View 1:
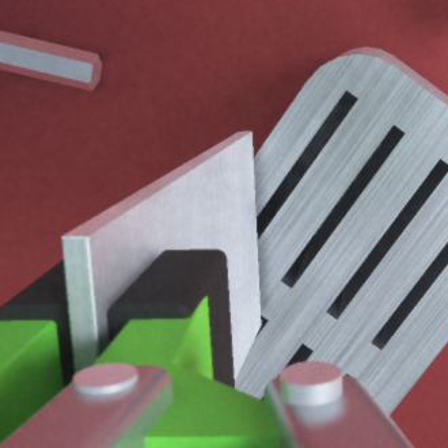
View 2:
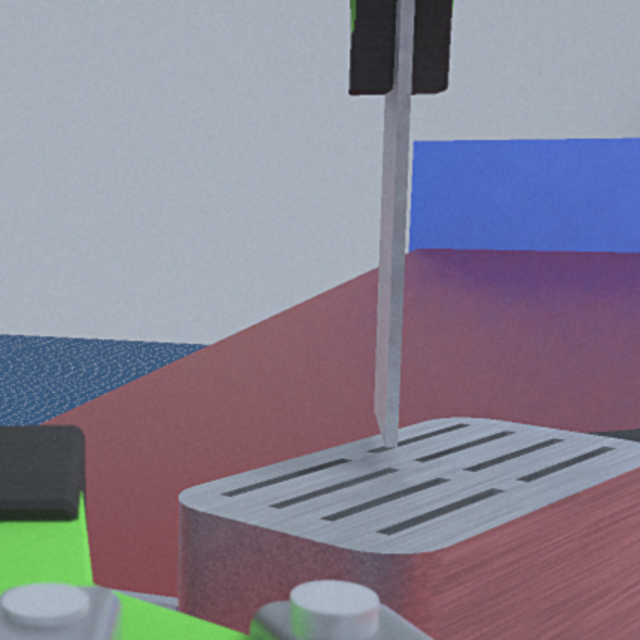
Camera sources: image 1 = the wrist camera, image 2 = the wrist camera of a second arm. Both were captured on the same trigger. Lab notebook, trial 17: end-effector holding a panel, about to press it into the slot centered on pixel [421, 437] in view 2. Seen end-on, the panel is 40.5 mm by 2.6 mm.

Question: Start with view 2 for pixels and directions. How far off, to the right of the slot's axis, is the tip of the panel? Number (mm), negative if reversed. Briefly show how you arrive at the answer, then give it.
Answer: Tip at x=384, y=428, slot at x=421, y=437
Gap along the axis ≈ 4.3 mm
Pushed straight in, it lands at x=384, y=446
Its miss has a component of 36.5 px to the left
Scale that way ≈ 4.52 px/mm
Offset = 36.5 / 4.52 = 8.1 mm
So: -8.1
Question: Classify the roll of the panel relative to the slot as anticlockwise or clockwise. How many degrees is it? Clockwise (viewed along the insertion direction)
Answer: 37 degrees anticlockwise
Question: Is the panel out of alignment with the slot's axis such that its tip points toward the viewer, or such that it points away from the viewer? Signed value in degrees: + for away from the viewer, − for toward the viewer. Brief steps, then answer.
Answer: If it were straight, the panel would be seen about 78° from end-on
It's seen about 79° from end-on
Its tail end leans 79 - 78 = 1° away from the viewer, so its tip points toward the viewer
So: -1
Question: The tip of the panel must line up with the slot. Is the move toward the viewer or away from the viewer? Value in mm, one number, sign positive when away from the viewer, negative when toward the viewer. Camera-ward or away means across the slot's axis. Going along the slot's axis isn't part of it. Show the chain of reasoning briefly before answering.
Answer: Tip at x=384, y=428, slot at x=421, y=437
Gap along the axis ≈ 4.3 mm
Pushed straight in, it lands at x=384, y=446
Its miss has a component of 10.8 px toward the viewer
Scale that way ≈ 0.97 px/mm
Offset = 10.8 / 0.97 = 11.1 mm
So: 11.1
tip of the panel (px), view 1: x=250, y=230
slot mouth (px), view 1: x=294, y=175
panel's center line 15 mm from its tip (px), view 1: x=237, y=247
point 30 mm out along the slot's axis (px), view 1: x=276, y=204
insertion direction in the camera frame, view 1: [0.02, -0.25, 0.97]
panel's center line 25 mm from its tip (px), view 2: x=388, y=316
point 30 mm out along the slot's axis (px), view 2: x=427, y=308
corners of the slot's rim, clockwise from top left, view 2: x=365, y=451, x=461, y=423, x=472, y=425, x=376, y=453
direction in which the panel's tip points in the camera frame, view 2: [0.01, 0.98, 0.20]
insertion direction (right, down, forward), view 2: [0.01, 0.98, 0.21]
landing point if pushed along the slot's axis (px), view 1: x=253, y=225
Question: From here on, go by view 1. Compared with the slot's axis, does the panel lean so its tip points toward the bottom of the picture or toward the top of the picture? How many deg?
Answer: 1 degree down
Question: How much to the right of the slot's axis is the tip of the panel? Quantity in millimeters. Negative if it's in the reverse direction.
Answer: -8.8
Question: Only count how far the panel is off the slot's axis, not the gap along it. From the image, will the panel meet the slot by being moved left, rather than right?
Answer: No
